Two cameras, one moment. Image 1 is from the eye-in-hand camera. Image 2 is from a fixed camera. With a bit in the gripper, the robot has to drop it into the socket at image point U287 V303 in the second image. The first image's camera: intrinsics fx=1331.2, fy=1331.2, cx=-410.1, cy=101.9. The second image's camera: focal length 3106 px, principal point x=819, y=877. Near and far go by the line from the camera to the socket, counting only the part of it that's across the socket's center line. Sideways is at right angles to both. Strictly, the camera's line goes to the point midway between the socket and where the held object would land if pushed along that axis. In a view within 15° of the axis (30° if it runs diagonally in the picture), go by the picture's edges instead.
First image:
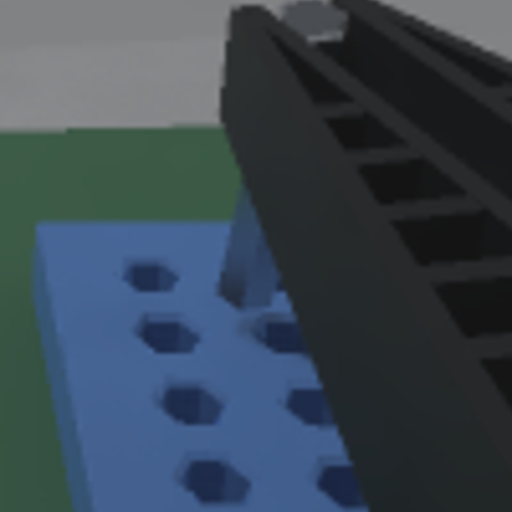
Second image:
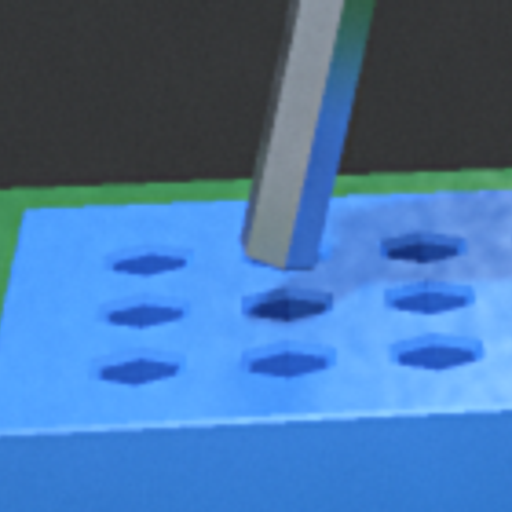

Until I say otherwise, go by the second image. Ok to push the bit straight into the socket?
No. Swing the bit's top 16.2° left, pivoting on its tip. Roll it 9.9° clockwise, as seen from its top. Shift the bit 1 mm right and 6 mm away from the camera. Then guide it straight in.
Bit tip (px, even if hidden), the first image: x=245, y=291
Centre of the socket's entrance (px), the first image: x=288, y=333
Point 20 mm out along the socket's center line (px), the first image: x=306, y=215
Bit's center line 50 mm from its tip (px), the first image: x=310, y=27
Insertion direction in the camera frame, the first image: [0.13, 0.87, 0.47]
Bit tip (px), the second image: x=276, y=258
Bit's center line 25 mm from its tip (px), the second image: x=330, y=11
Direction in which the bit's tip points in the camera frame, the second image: [-0.29, 0.84, 0.46]
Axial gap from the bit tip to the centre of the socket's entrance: 7 mm
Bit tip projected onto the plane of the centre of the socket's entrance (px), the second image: x=281, y=325
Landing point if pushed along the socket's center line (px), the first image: x=240, y=330
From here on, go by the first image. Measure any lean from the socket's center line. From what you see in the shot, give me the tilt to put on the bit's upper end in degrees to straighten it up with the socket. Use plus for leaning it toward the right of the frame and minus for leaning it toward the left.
-3.9°
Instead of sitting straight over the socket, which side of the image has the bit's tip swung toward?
Left
